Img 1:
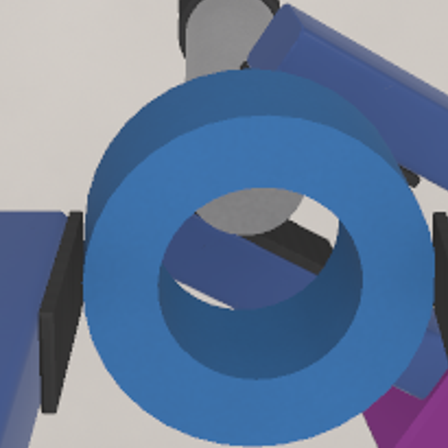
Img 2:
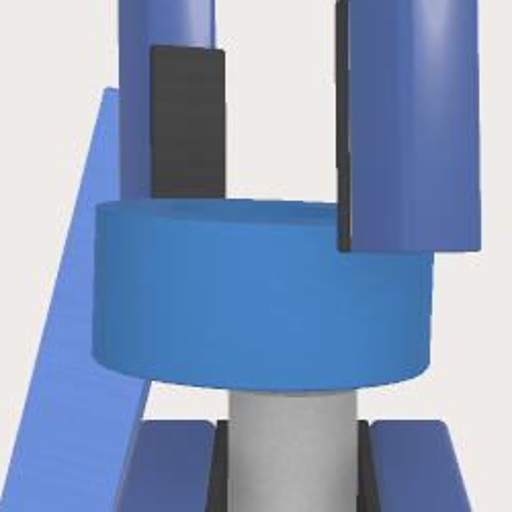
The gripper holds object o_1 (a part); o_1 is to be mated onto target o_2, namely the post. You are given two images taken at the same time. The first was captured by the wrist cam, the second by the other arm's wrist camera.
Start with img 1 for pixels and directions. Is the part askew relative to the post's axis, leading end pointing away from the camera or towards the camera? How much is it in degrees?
0°
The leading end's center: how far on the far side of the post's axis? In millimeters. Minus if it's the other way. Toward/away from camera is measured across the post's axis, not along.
+5
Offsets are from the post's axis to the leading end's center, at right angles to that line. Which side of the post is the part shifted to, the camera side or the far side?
The far side, 5 mm.
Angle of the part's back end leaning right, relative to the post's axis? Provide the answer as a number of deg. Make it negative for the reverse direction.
+3
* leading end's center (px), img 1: [246, 222]
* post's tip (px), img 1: [245, 176]
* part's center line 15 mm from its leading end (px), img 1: [257, 272]
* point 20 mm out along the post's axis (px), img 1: [251, 238]
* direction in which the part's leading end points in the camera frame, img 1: [-0.06, -0.19, 0.98]
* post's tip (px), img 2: [293, 386]
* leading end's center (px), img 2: [260, 358]
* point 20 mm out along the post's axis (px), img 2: [294, 227]
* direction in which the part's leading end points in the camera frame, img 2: [-0.04, 1.00, 0.05]
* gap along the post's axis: 4 mm
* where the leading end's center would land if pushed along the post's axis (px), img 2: [260, 389]
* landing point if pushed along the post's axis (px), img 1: [245, 211]
